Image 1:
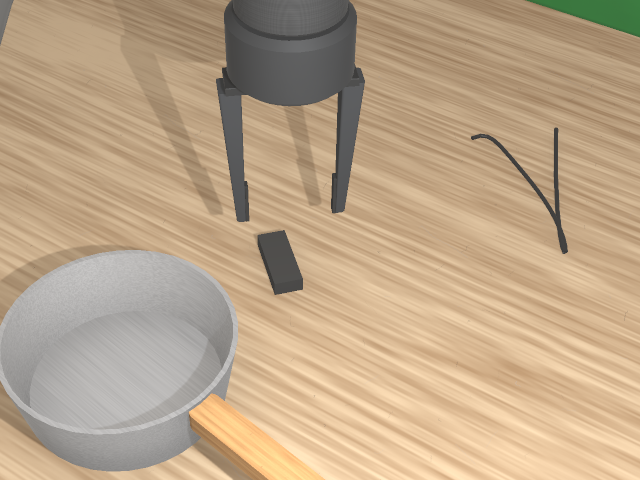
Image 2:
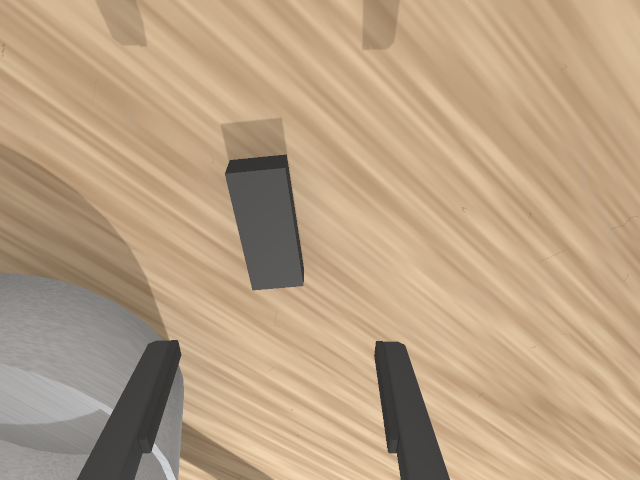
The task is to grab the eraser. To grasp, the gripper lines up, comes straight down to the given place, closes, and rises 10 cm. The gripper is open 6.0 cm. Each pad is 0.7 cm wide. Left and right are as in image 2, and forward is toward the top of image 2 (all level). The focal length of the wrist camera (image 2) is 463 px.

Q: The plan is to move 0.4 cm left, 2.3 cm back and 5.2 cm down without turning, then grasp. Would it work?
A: No.

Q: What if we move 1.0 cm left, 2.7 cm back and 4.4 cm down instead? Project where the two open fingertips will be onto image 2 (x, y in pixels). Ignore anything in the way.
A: (191, 313) and (334, 313)

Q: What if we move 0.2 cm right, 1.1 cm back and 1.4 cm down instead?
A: (200, 337) and (373, 338)

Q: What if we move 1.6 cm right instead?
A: (232, 346) and (426, 347)

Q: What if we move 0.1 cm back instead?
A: (180, 348) and (374, 349)

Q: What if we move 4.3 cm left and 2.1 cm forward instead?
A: (13, 295) and (227, 296)
